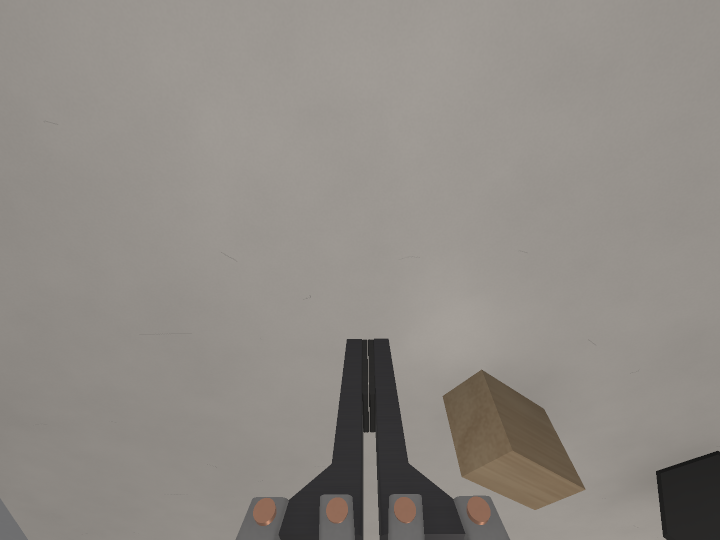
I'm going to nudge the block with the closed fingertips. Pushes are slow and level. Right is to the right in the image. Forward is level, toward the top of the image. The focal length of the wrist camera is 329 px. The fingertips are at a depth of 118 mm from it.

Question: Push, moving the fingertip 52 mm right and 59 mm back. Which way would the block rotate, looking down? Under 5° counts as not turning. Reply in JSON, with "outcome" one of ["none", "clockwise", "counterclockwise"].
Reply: {"outcome": "counterclockwise"}
